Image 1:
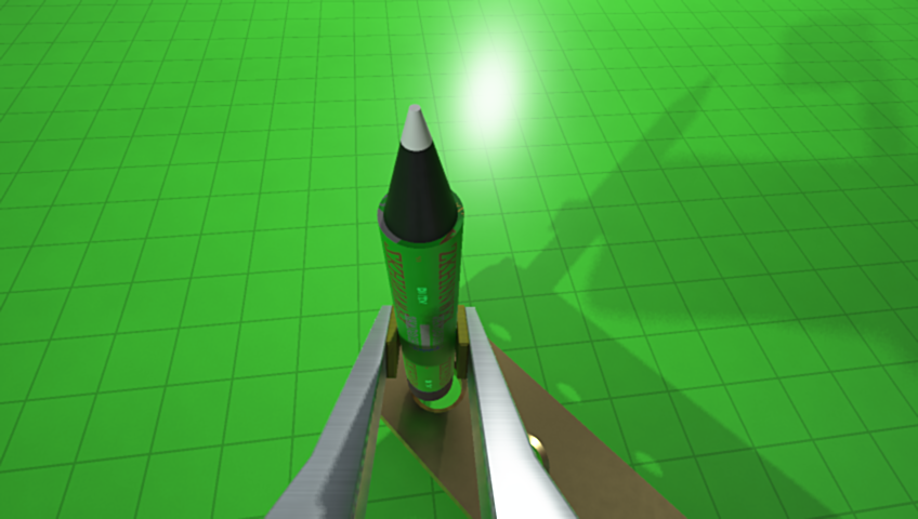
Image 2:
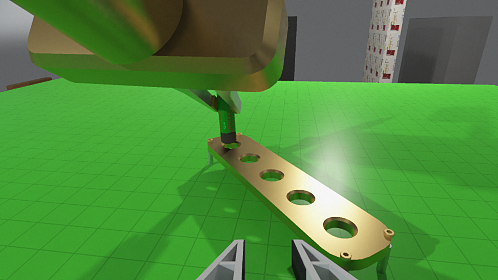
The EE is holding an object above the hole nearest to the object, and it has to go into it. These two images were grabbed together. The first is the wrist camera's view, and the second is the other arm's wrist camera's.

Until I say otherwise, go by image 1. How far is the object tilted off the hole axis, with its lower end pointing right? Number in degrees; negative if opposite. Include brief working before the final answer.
Lower end at x=430, y=379
50 mm back along its center line: x=426, y=308
If it were straight, that would be at x=433, y=303
The difference has a component of 6.8 px left
At about 4.35 px/mm, that's 6.8 / 4.35 = 1.6 mm
Its back end leans asin(1.6 / 50) = 2° that way, so its lower end points right
=> 2
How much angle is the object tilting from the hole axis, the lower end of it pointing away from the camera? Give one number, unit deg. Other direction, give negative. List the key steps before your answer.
If it were straight, the object would be seen about 20° from end-on
It's seen about 18° from end-on
Its back end leans 20 - 18 = 2° towards the camera, so its lower end points away from the camera
=> 2
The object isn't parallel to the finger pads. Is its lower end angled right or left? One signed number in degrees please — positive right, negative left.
2
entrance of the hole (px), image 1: x=438, y=383
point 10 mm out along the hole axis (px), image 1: x=439, y=371
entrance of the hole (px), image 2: x=231, y=144
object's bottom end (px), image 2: x=228, y=141
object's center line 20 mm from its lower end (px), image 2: x=227, y=120
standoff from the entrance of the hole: 3.0 mm
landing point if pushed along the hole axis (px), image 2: x=228, y=144
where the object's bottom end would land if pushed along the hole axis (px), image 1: x=430, y=382
